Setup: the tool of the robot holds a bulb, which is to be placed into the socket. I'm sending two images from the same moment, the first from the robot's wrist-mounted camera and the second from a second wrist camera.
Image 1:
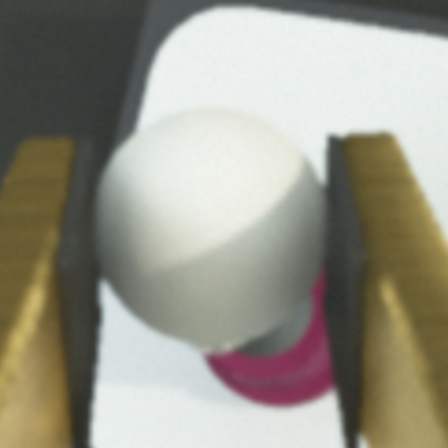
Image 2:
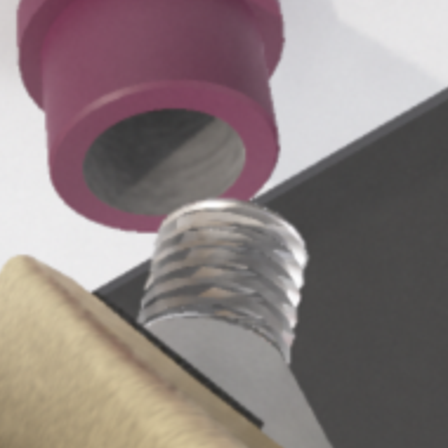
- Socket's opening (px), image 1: (261, 306)
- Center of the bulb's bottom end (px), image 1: (213, 310)
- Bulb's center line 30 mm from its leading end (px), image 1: (210, 215)
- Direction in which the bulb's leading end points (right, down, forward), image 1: [-0.04, 0.33, 0.94]
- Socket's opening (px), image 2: (163, 163)
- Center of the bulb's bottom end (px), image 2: (231, 242)
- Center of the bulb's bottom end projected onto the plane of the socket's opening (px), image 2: (221, 172)
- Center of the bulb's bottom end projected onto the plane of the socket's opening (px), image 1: (224, 319)

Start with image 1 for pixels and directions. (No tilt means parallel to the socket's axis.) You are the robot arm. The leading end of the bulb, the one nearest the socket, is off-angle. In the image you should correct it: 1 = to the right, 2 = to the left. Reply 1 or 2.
1

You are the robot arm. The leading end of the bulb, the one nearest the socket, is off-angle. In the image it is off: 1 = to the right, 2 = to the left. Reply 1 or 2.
2

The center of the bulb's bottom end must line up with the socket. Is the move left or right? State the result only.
Right

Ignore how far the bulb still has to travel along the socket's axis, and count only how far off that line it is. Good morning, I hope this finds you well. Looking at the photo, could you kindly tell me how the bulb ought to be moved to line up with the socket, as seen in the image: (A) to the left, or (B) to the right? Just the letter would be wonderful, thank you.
B

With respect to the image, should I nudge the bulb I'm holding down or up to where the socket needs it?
up

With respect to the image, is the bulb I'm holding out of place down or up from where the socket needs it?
down

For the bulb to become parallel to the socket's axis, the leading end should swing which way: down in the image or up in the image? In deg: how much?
Up, 10 degrees
